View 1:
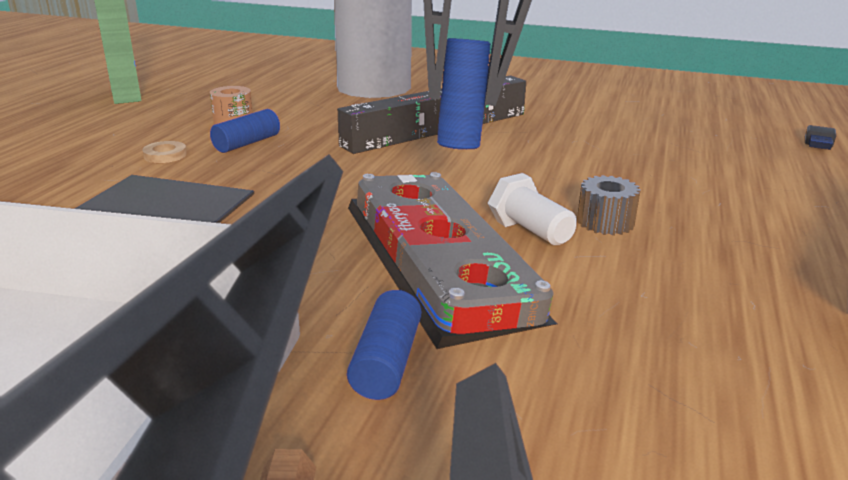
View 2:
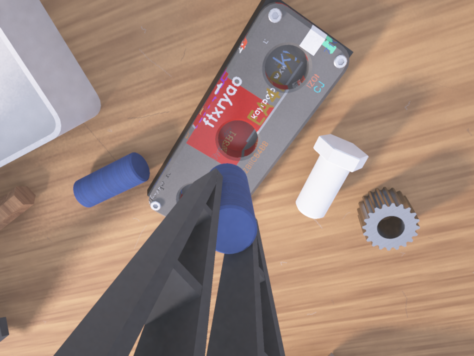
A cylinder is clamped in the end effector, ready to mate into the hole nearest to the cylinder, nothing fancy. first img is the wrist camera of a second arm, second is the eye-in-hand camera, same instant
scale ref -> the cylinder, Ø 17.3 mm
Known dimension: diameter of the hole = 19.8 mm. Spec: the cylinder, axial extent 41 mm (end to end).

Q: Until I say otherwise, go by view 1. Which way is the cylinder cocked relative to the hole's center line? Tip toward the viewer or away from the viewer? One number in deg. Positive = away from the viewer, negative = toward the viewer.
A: -8
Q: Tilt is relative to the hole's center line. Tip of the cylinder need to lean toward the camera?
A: No
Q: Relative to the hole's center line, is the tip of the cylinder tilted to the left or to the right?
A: Right
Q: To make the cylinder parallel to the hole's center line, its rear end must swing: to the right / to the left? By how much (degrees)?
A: Right, 2°
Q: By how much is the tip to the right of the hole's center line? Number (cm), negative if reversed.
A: +0.15
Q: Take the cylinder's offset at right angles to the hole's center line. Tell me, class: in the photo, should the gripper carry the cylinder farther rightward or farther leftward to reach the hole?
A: It should carry it farther leftward.
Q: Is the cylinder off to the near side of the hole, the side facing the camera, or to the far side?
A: near
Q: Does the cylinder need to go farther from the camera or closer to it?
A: Farther from the camera, by 4.3 mm.
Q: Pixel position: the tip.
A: (458, 146)
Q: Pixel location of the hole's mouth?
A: (443, 226)
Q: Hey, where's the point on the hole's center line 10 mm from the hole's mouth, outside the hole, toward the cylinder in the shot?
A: (446, 205)
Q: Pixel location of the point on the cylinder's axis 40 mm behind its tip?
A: (468, 42)
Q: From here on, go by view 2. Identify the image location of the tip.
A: (226, 182)
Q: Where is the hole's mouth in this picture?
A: (237, 140)
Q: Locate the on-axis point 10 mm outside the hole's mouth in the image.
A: (236, 148)
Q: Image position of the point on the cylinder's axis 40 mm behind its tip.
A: (229, 229)
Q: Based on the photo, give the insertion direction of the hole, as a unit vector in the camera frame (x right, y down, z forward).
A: [0.05, -0.45, 0.89]
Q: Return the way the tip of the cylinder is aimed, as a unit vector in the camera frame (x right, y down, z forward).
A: [-0.05, -0.35, 0.94]
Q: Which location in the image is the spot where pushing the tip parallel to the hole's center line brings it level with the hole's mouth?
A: (232, 147)
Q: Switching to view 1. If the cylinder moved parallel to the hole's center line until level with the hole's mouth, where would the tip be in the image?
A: (446, 231)
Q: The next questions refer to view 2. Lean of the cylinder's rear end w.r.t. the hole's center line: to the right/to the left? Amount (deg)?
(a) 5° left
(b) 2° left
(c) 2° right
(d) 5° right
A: d
